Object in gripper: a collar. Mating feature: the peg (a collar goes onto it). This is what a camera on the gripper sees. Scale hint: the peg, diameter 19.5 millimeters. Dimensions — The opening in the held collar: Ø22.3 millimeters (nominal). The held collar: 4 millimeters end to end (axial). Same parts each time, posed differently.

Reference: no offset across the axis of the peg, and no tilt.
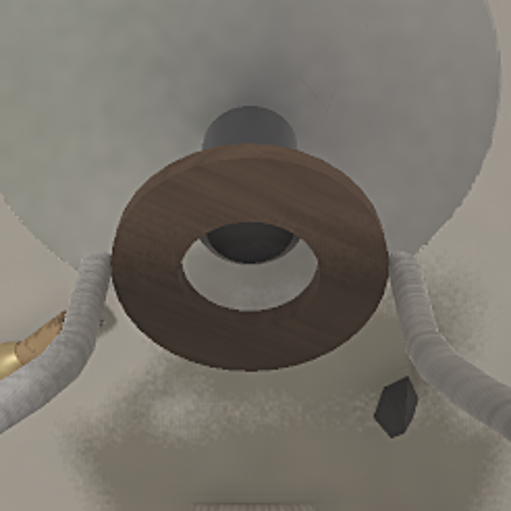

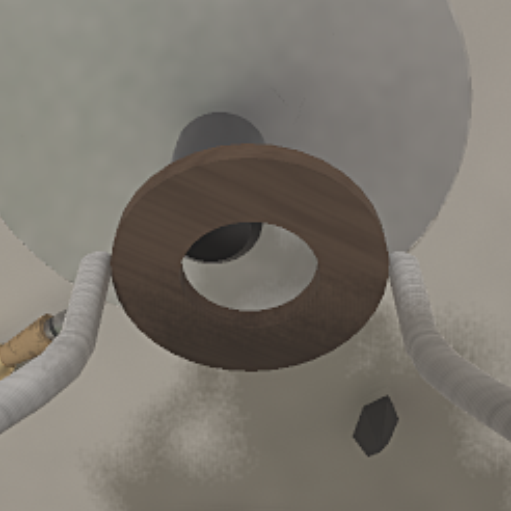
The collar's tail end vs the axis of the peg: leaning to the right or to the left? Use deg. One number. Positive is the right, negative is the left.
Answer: 3
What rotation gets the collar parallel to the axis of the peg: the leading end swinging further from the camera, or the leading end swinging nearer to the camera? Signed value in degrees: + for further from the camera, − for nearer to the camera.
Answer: 3
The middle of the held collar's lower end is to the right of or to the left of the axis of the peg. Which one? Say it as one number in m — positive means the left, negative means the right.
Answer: -0.0080

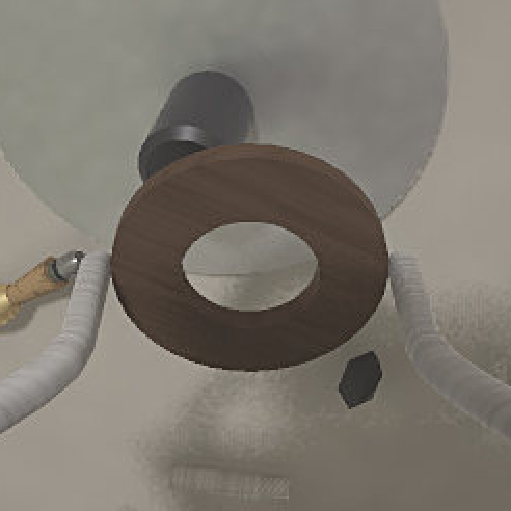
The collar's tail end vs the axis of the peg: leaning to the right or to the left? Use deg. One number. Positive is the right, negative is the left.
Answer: 7
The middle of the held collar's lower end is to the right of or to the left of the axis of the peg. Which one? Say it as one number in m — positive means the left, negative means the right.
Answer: -0.0155

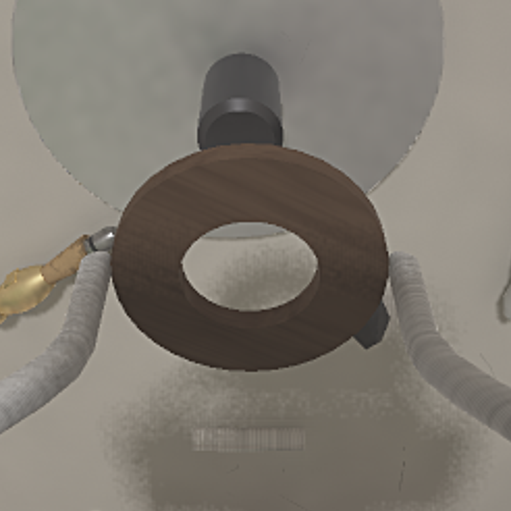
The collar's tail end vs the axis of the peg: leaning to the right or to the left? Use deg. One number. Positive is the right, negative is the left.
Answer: 0
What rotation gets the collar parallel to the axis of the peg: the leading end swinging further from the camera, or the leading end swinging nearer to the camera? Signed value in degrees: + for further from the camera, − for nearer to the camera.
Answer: 0
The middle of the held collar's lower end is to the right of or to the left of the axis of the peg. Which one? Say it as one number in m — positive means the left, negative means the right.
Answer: -0.0021

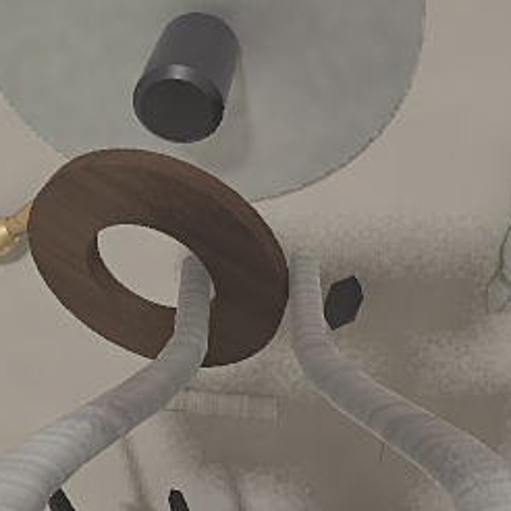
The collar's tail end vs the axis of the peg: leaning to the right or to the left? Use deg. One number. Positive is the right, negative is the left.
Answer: -9
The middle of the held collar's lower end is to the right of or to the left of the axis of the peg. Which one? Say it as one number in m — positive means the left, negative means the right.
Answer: -0.0055

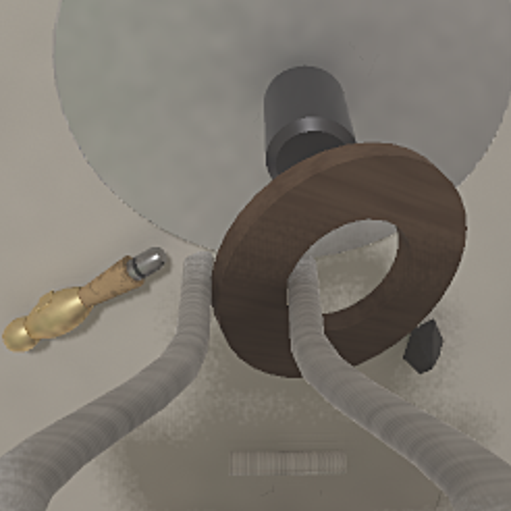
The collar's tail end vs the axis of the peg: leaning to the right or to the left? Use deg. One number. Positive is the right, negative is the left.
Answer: 20
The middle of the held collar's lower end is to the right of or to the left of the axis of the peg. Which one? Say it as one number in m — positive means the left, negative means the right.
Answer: -0.0020

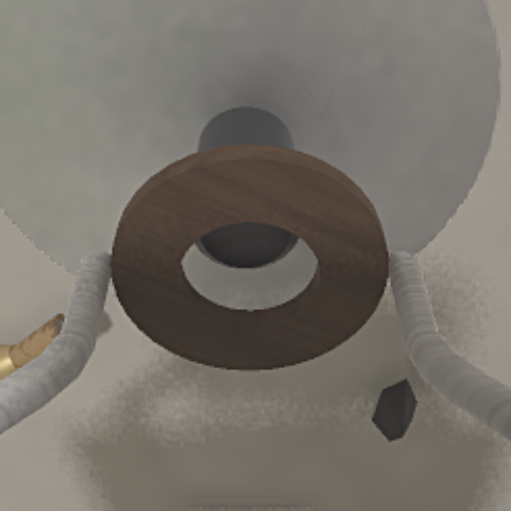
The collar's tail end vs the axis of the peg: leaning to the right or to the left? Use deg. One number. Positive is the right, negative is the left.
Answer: 0
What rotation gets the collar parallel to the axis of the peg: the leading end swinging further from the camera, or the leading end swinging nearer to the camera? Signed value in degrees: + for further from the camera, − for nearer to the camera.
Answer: 0
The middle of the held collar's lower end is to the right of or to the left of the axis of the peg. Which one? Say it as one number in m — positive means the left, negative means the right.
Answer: -0.0008

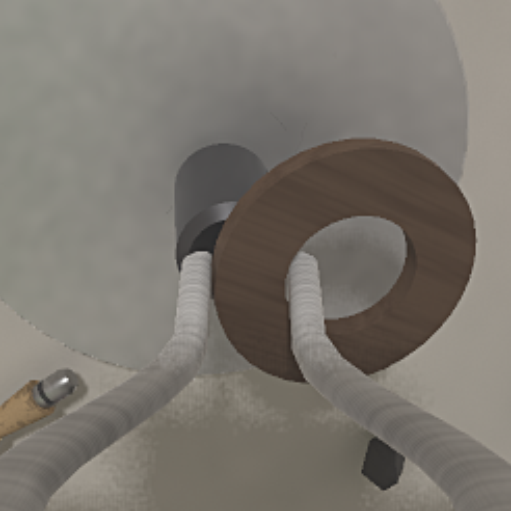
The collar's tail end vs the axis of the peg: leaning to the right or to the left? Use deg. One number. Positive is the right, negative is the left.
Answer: 6
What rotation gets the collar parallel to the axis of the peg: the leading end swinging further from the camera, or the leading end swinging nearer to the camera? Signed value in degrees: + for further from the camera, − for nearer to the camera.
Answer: 3
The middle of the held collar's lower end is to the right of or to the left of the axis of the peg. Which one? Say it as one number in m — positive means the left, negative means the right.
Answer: -0.0172
